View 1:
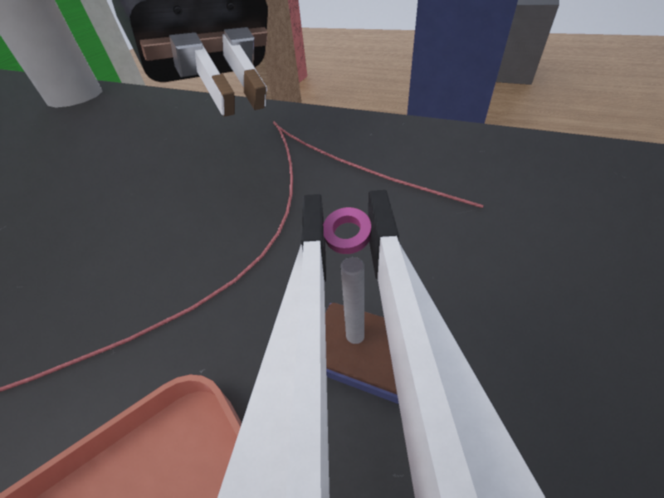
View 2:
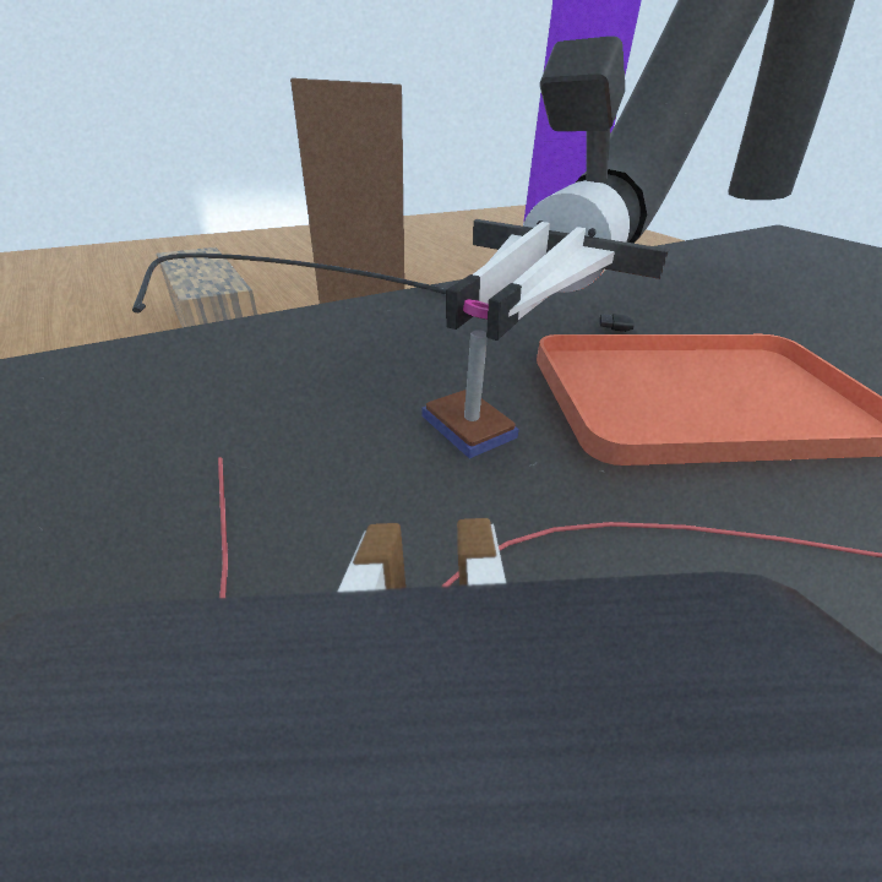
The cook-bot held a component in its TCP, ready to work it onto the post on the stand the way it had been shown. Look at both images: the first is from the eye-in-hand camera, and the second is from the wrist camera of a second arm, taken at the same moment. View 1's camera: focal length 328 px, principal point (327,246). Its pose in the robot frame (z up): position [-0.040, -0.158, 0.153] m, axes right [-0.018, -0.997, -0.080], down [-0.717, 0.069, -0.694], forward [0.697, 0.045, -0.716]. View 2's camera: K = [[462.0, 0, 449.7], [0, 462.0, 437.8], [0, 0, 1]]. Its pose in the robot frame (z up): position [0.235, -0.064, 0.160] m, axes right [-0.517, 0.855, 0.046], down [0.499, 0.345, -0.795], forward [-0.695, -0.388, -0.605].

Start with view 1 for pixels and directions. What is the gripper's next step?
Swing the component's tail end 5° to the right and 13° further from the camera, pivoting on its lower end. Move the component 1.1 mm to the right and 4.1 mm nearer to the camera. Then slide it straight on.
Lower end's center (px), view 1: (347,234)
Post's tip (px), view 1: (352,264)
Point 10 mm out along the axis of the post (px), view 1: (351,245)
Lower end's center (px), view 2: (479,314)
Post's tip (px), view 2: (479,333)
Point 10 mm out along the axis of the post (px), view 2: (480,314)
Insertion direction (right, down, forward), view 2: [-0.05, 0.79, 0.61]
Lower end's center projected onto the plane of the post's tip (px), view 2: (477,336)
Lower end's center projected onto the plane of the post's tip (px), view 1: (349,256)
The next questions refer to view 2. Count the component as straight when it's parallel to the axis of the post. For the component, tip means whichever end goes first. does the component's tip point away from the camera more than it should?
no
